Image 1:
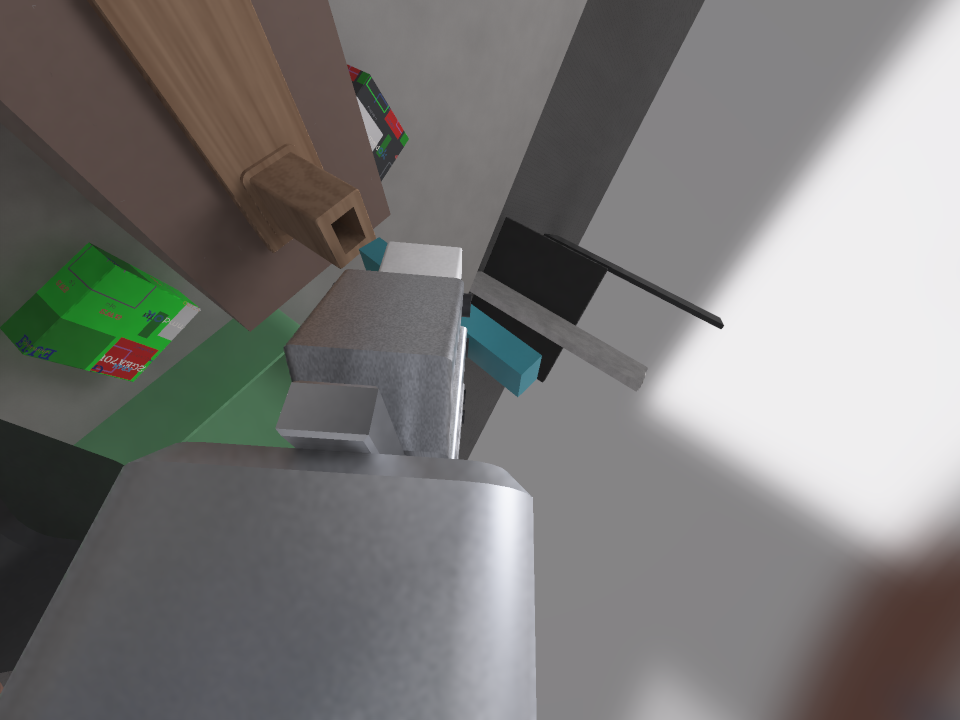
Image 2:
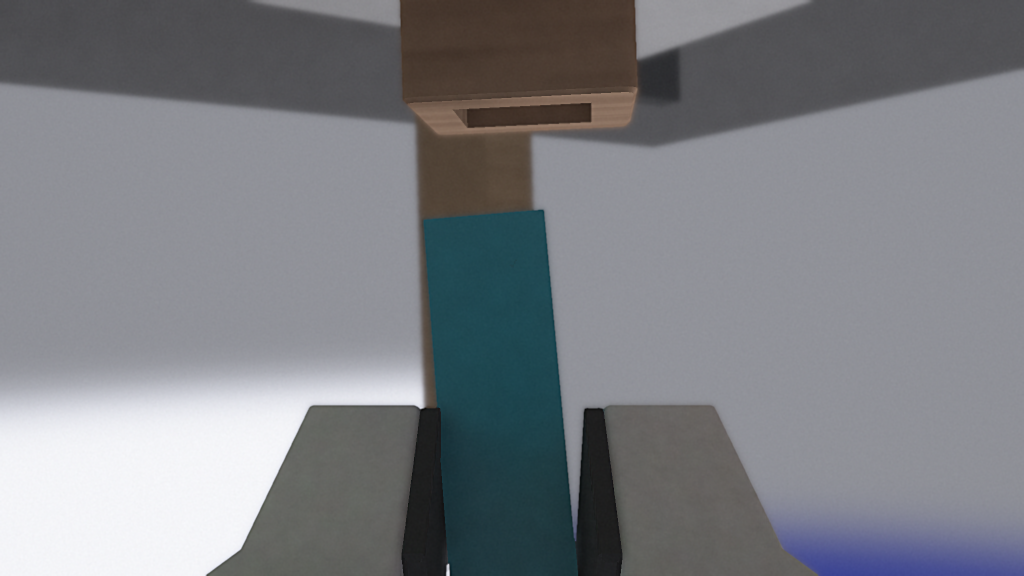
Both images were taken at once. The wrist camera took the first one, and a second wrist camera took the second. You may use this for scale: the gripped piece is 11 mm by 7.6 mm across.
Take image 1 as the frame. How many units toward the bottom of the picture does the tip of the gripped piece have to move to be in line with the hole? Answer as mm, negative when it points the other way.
-2.8
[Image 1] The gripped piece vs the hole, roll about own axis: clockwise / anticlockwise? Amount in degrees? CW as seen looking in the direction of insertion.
Clockwise, 5 degrees
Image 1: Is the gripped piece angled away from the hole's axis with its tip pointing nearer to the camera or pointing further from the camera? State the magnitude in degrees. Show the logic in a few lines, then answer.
Tip at (373, 257)
50 mm back along its center line: (490, 347)
If it were straight, that would be at (504, 339)
The difference has a component of 5.9 px nearer to the camera
At about 1.05 px/mm, that's 5.9 / 1.05 = 5.6 mm
Its back end leans asin(5.6 / 50) = 6° that way, so its tip points further from the camera
Final answer: Further, 6 degrees
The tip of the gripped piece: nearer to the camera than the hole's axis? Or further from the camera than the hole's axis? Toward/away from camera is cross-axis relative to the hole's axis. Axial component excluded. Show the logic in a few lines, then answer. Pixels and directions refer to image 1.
Image 1: tip at (373, 257), hole at (349, 231)
Image 2: tip at (485, 222), hole at (525, 116)
Let g be the gap along the axis, d the offset away from image 1's camera, and s the offset downward in image 1
s ≈ 2.8 mm
In image 1 it looks 9.4 mm out along the axis: 0.74 g + 0.67 d - 0.01 s = 9.4
In image 2 it looks -4.1 mm across the axis (right is positive): -0.85 d - 0.52 s = -4.1
Solving: g = 9.9 mm, d = 3.1 mm
Final answer: Further
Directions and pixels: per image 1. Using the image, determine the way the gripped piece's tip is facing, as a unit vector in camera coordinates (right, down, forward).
[-0.72, -0.57, 0.38]
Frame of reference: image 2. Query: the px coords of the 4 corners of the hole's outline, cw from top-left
(452, 109), (591, 102), (591, 122), (467, 128)
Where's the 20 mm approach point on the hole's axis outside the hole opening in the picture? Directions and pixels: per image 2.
(531, 326)
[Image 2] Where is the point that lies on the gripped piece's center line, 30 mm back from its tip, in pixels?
(512, 548)
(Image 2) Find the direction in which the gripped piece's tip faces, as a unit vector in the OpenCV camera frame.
[-0.09, -0.99, 0.12]
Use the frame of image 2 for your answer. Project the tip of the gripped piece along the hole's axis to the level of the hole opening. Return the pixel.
(482, 115)
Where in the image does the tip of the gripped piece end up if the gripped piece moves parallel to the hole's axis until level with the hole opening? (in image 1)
(351, 243)
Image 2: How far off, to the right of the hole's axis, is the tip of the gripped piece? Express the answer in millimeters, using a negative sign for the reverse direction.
-4.1
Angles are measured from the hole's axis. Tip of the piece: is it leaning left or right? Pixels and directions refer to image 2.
Left.
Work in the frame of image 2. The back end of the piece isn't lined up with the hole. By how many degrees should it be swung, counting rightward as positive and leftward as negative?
-3°
